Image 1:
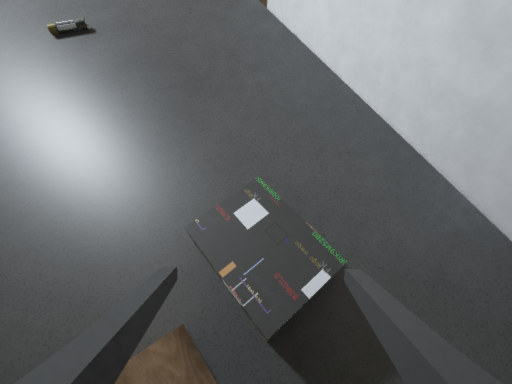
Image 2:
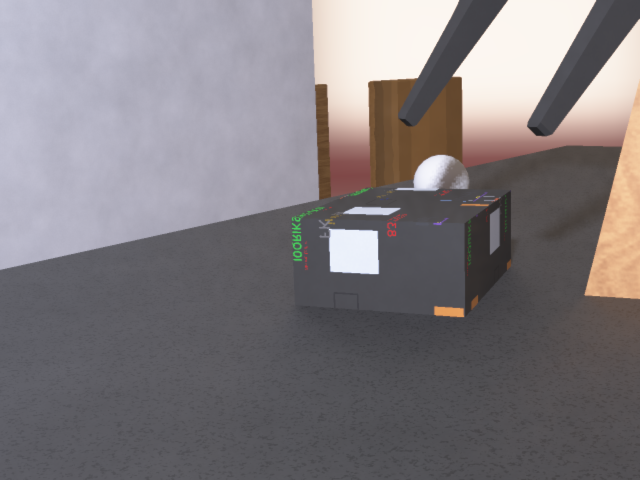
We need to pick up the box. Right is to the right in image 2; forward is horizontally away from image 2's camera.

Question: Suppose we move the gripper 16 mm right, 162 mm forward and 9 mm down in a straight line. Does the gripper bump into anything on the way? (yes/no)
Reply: no
